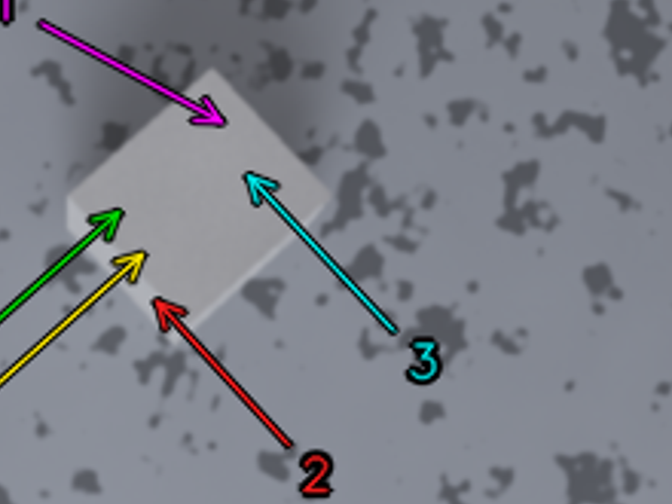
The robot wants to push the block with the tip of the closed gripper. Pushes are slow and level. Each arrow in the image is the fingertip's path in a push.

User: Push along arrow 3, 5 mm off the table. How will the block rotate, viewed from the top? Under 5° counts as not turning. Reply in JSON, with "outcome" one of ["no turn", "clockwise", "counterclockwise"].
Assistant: {"outcome": "counterclockwise"}
